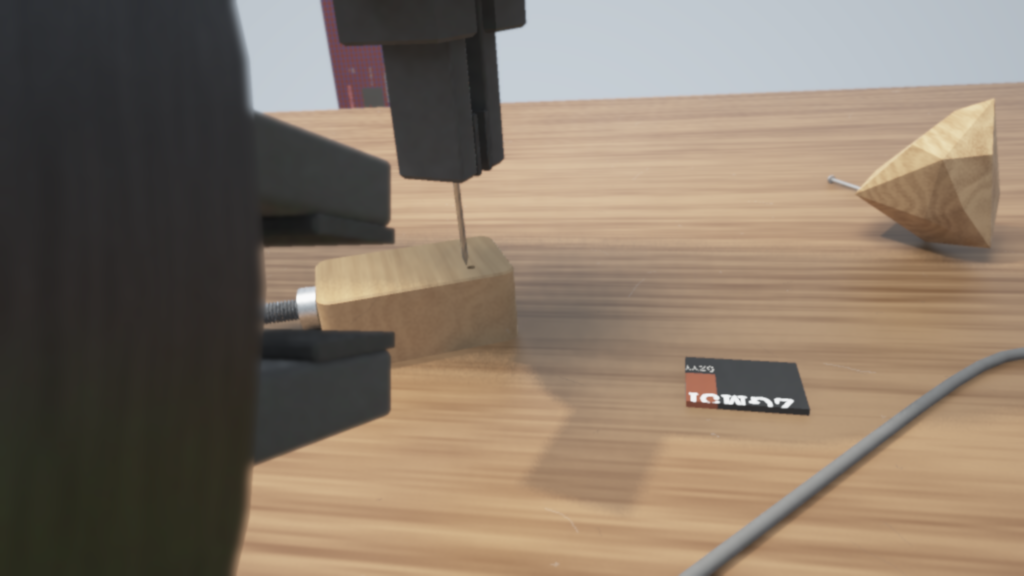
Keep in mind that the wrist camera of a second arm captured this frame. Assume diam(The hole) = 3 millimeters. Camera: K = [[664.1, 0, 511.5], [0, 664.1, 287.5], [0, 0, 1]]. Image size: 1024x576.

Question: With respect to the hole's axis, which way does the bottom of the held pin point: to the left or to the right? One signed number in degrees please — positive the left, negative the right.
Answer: -1
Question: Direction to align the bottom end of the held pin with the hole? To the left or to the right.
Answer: Right
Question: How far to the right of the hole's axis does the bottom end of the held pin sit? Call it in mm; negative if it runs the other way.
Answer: -1.6
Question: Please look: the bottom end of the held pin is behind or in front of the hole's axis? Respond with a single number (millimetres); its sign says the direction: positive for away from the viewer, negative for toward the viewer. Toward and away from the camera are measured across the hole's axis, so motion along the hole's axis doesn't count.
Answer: -2.4
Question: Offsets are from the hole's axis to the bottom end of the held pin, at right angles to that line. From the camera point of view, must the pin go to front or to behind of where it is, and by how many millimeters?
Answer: To behind, 2.4 mm
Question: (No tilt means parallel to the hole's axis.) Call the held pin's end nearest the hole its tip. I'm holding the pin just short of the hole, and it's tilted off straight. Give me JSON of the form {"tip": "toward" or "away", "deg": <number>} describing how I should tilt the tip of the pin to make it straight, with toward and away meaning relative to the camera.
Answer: {"tip": "toward", "deg": 11}
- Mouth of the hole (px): [471, 267]
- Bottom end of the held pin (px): [466, 265]
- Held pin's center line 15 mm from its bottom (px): [461, 225]
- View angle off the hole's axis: 68 degrees
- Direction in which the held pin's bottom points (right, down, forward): [0.06, 0.81, 0.58]
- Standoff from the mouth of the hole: 1.9 mm
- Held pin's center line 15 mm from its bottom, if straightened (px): [461, 221]
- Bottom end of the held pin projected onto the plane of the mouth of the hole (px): [466, 270]
